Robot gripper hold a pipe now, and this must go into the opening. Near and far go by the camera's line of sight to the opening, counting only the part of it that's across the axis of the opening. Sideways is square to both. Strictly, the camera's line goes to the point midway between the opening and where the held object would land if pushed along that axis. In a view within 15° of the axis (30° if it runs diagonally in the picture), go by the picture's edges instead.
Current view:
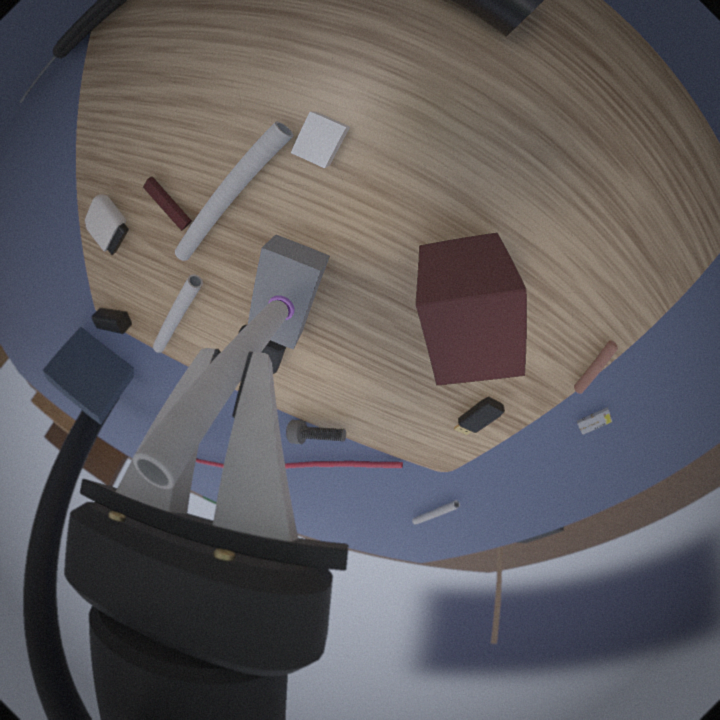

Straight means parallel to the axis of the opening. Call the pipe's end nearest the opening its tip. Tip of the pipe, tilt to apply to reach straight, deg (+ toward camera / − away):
18°

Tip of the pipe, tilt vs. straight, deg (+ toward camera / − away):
-18°

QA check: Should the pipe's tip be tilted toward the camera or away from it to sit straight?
The tip should be tilted 18° toward the camera.

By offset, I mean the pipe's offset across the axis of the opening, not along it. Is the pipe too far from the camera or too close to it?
Too close to the camera, by 13.1 mm.

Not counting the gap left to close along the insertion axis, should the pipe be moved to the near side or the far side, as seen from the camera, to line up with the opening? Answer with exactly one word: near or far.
far
